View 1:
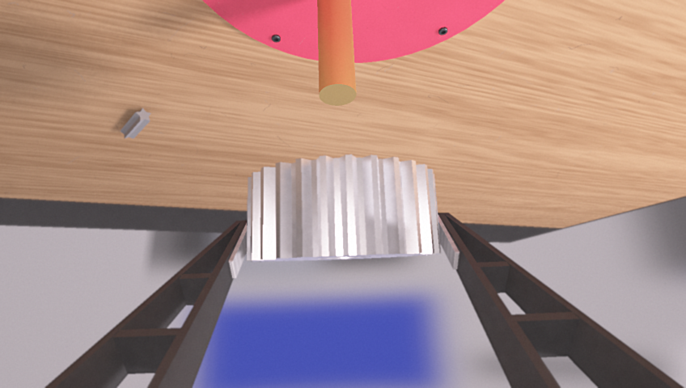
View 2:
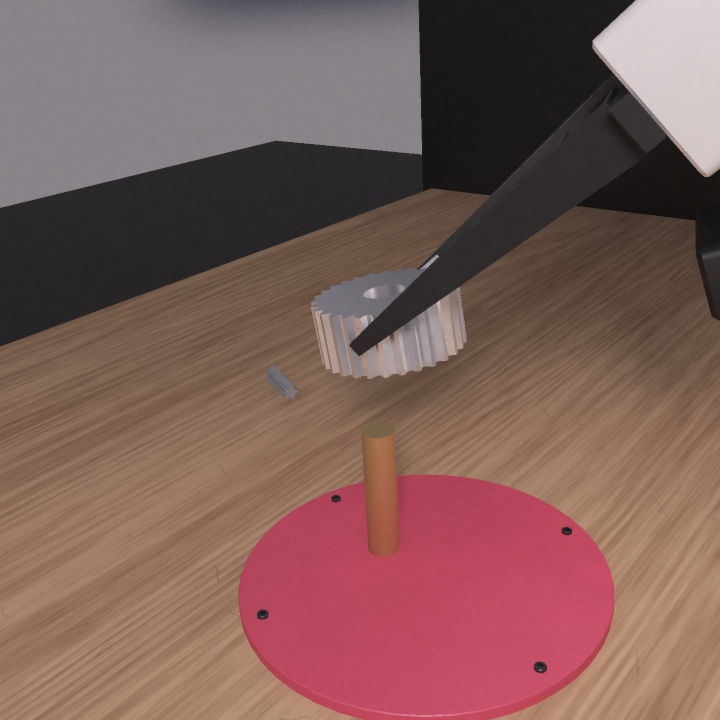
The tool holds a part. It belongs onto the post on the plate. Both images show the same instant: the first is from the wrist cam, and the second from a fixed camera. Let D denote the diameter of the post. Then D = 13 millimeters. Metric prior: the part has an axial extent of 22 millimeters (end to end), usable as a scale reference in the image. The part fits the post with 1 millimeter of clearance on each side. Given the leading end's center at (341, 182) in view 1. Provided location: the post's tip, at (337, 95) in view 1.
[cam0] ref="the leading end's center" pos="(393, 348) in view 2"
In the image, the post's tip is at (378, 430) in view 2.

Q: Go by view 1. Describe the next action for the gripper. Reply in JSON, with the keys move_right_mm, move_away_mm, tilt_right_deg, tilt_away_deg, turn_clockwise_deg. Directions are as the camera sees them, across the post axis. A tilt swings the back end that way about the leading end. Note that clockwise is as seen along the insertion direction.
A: {"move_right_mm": 0.0, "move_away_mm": 7.8, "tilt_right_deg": 0, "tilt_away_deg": -7, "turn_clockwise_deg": 0}
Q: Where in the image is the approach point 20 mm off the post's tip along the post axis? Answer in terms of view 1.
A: (339, 147)
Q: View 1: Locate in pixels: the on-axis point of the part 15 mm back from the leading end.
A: (342, 232)
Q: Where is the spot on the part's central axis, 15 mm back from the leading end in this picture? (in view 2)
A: (387, 310)
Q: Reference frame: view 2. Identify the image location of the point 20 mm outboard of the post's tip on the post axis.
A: (375, 383)
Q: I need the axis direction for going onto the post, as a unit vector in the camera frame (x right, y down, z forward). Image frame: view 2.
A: [0.05, 0.91, 0.41]
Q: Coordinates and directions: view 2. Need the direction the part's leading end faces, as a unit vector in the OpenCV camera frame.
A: [0.17, 0.92, 0.36]
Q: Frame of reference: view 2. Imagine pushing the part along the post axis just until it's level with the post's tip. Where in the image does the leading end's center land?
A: (397, 432)
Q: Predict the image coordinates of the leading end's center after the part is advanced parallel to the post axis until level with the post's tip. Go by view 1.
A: (337, 81)
